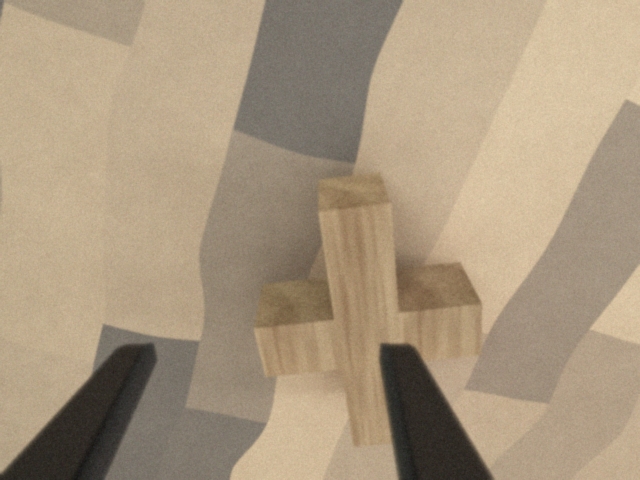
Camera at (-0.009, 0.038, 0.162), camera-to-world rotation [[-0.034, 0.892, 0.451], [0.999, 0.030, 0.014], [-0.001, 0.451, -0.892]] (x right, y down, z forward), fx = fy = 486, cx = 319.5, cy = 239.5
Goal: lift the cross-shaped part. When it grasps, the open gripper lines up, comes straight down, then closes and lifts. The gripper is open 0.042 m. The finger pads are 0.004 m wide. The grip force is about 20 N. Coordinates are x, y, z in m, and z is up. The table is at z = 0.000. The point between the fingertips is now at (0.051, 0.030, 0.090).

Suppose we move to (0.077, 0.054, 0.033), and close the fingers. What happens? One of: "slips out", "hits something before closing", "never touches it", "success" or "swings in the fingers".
never touches it

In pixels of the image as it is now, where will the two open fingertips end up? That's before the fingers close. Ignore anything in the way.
(297, 300) and (429, 300)

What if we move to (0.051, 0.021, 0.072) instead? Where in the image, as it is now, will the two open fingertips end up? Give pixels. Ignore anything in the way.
(143, 296) and (332, 295)

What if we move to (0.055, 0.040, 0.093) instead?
(211, 381) and (436, 381)
